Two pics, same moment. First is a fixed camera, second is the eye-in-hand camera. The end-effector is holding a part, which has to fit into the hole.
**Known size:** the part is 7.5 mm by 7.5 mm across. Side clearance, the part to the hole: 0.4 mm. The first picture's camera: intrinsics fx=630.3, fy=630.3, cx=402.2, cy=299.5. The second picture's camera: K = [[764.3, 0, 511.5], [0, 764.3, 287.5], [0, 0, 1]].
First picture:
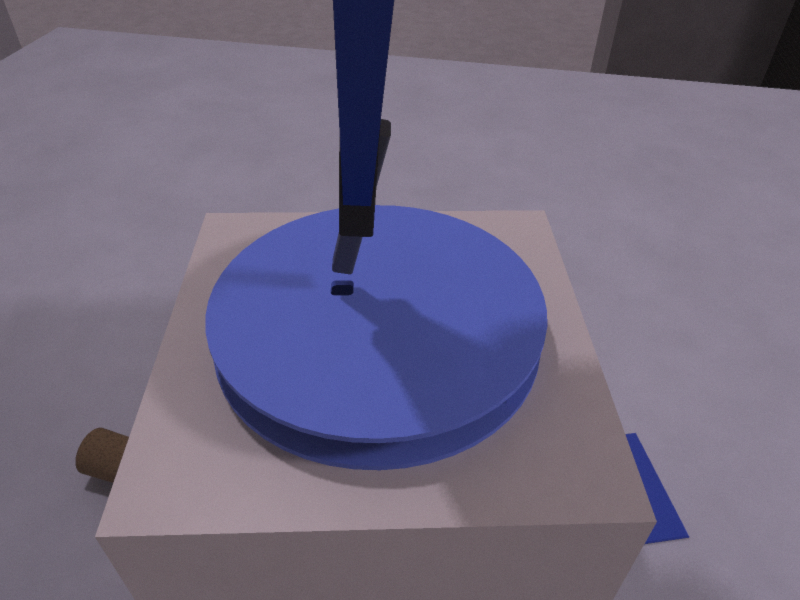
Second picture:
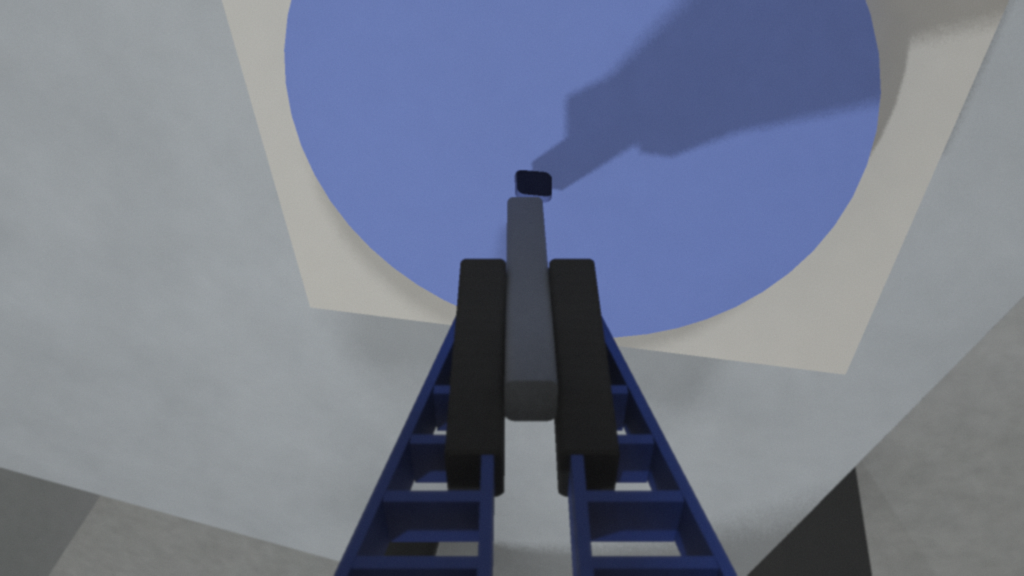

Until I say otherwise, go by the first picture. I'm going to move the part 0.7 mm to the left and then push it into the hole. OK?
No. Tilt the part's rear end 11° to the left and 12° away from the viewer, pivoting on its tip. Then make that move, and guide it straight in.
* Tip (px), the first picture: (342, 265)
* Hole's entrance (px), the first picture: (342, 287)
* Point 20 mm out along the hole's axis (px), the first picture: (339, 243)
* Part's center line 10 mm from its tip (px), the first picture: (347, 246)
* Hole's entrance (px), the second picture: (533, 186)
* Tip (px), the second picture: (524, 213)
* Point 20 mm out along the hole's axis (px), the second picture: (516, 244)
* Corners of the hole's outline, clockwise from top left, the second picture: (514, 169), (552, 172), (551, 203), (515, 199)
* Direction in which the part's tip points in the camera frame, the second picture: [0.00, -0.52, 0.85]
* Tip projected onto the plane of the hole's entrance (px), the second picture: (533, 183)
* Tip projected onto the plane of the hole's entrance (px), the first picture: (344, 287)

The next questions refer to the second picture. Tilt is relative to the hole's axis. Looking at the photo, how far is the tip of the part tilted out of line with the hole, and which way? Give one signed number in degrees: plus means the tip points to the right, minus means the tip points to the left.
-8°

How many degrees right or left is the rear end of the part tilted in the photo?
8° right.
